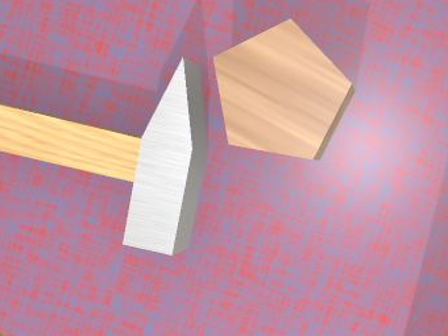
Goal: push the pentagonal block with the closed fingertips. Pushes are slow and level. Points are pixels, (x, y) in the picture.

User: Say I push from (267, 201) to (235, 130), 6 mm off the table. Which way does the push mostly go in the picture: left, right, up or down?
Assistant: up

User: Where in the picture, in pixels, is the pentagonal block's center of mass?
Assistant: (285, 96)

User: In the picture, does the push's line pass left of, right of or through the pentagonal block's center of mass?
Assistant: Left of it

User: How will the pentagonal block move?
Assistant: It slides, and turns clockwise by about 20° (seen from above).
